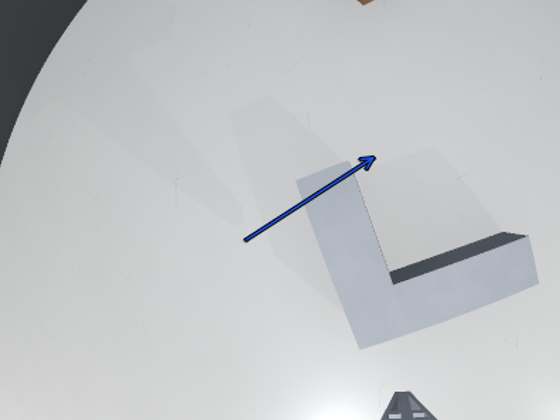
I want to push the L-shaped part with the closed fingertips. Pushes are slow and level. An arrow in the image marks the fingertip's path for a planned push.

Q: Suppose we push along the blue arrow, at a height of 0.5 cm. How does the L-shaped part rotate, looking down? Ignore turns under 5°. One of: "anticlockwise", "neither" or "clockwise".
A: clockwise
